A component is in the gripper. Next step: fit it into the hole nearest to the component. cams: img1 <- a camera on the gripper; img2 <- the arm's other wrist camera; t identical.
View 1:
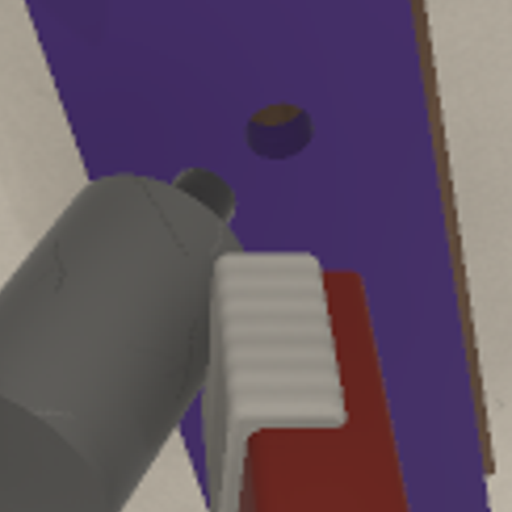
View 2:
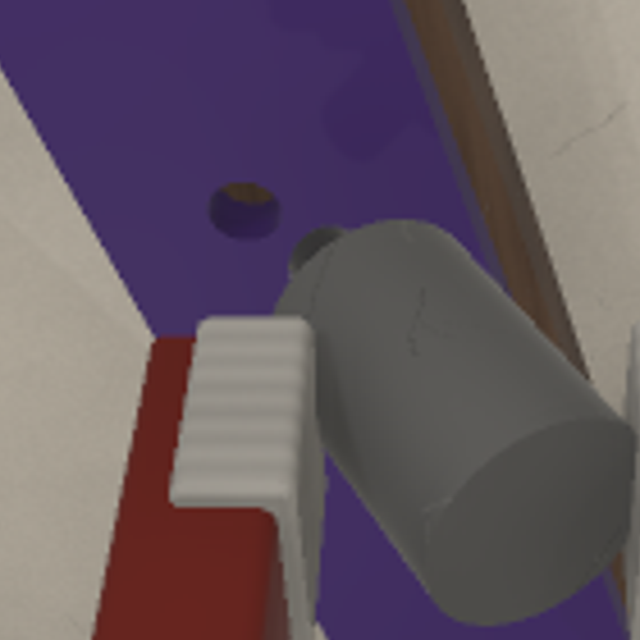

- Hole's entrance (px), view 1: [279, 131]

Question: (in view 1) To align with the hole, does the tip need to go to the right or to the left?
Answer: Right

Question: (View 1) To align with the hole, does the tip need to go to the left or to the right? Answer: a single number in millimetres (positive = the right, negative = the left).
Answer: 7
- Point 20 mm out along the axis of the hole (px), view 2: [217, 385]
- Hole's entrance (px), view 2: [244, 211]
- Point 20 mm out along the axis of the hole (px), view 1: [304, 290]
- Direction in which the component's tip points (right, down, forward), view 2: [-0.48, -0.58, 0.66]
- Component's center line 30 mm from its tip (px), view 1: [25, 444]
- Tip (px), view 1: [206, 194]
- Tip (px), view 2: [321, 256]
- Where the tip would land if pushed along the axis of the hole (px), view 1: [200, 142]

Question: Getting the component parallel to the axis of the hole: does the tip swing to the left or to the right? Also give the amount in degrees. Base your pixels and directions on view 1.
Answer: Left, 29°

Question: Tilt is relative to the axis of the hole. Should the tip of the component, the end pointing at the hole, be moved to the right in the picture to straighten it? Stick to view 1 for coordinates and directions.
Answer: No
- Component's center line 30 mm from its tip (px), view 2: [519, 497]
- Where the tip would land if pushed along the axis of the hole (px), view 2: [327, 200]

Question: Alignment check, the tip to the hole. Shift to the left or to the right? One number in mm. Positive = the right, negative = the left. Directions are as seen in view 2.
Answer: -6

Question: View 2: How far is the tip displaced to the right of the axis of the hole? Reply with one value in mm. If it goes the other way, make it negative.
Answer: 6

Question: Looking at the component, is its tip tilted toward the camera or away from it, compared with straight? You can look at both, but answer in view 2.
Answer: away

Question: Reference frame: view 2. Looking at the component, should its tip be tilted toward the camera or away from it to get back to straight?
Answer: toward
